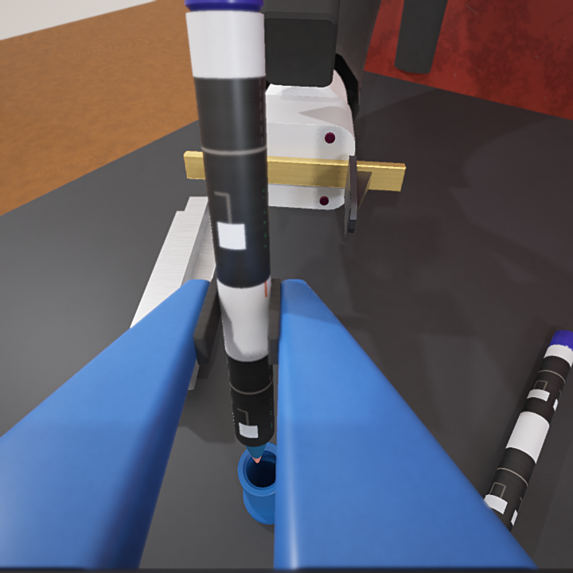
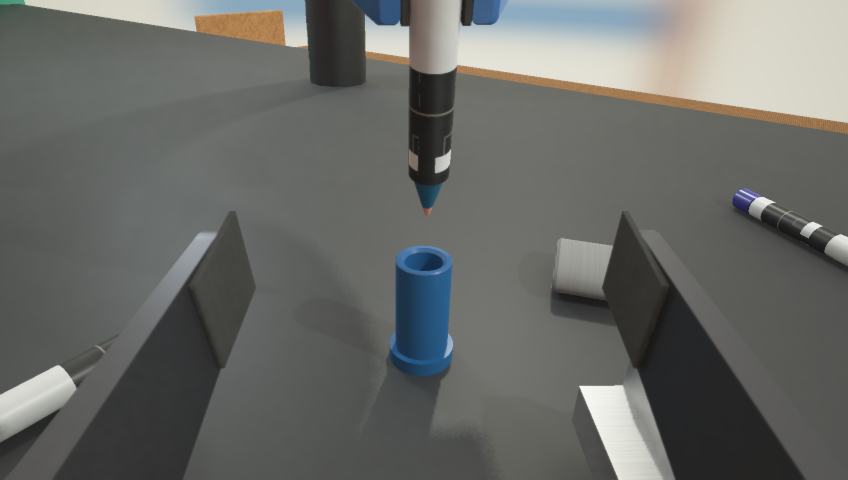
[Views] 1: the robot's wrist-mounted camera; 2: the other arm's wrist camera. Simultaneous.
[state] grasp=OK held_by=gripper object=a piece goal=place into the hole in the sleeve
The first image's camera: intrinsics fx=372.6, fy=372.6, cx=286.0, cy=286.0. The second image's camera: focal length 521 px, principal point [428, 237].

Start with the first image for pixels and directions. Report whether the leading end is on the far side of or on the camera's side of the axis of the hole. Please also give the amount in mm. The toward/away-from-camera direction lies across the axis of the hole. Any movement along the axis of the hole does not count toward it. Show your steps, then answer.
The first image: leading end at [257, 461], hole at [263, 467]
The second image: leading end at [427, 214], hole at [424, 259]
Let g be the gap along the axis, d the offset away from the first image's camera, and s the offset to the right in the first image
s ≈ -1.4 mm
In the first image it looks 2.3 mm out along the axis: 0.28 g + 0.96 d + 0.02 s = 2.3
In the second image it looks 13.7 mm out along the axis: 0.86 g - 0.46 d - 0.21 s = 13.7
Solving: g = 14.6 mm, d = -1.8 mm
Answer: 1.8 mm to the camera's side
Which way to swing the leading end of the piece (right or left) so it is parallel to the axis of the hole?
Right
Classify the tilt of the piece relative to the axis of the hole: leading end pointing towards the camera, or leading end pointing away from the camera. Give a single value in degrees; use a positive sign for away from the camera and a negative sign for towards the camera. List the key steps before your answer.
Leading end at [257, 461]
50 mm back along its center line: [248, 343]
If it were straight, that would be at [237, 390]
The difference has a component of 46.3 px away from the camera
At about 3.69 px/mm, that's 46.3 / 3.69 = 12.5 mm
Its top leans asin(12.5 / 50) = 14° that way, so its leading end points towards the camera
Answer: -14
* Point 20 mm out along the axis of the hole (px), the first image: [258, 448]
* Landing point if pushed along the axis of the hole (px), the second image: [425, 255]
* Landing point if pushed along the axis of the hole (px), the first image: [260, 474]
